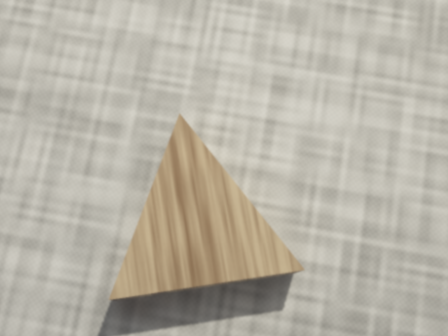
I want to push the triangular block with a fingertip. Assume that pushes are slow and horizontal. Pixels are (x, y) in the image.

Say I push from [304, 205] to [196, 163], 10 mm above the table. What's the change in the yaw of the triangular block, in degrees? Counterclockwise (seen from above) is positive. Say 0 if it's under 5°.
20
